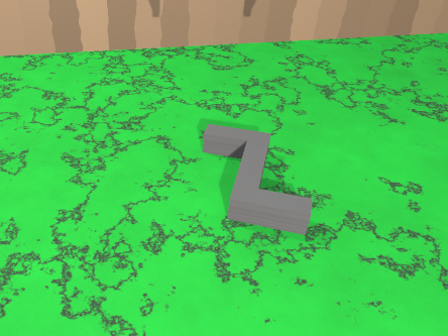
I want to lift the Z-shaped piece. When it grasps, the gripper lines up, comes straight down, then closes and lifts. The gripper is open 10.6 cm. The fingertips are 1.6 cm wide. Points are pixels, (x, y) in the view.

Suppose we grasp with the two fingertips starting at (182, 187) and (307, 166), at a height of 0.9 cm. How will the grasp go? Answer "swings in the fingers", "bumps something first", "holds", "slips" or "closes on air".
holds
